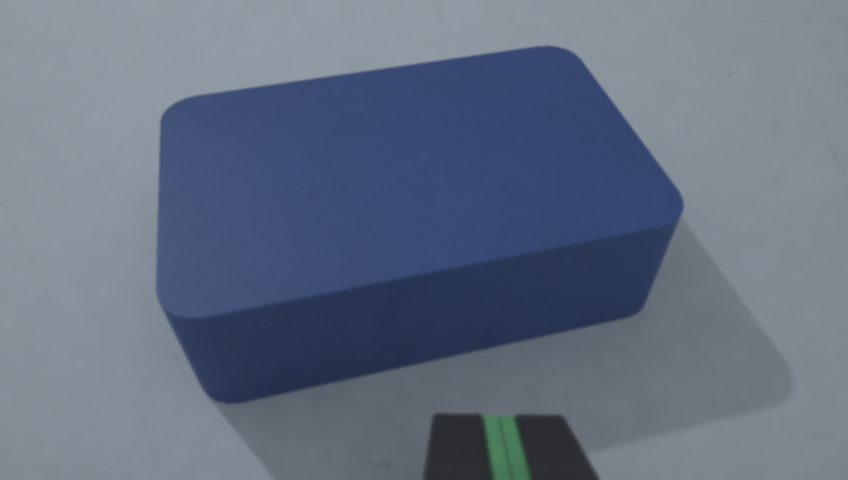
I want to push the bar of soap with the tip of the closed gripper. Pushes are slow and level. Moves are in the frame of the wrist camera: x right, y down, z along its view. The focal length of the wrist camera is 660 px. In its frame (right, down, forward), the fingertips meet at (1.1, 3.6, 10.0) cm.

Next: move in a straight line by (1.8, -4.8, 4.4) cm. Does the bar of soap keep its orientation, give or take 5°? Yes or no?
No
